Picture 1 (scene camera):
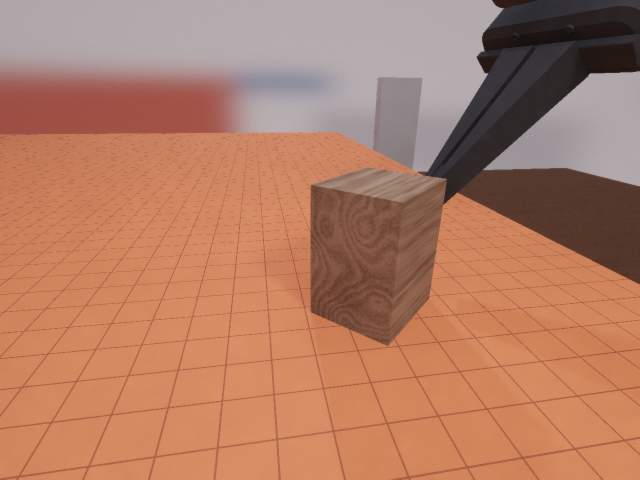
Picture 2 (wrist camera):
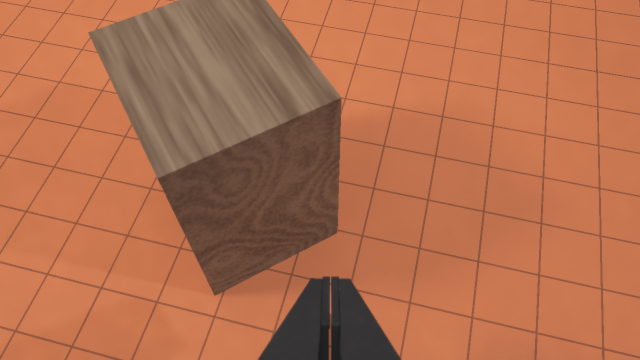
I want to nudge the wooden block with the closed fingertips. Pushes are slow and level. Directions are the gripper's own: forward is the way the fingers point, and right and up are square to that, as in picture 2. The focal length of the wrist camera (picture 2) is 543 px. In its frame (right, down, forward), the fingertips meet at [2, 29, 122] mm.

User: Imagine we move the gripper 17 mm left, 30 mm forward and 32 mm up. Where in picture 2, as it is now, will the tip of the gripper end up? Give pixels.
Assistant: [267, 151]

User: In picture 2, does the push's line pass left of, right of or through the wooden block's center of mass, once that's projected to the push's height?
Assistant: Right of it

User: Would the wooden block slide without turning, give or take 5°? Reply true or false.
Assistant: false
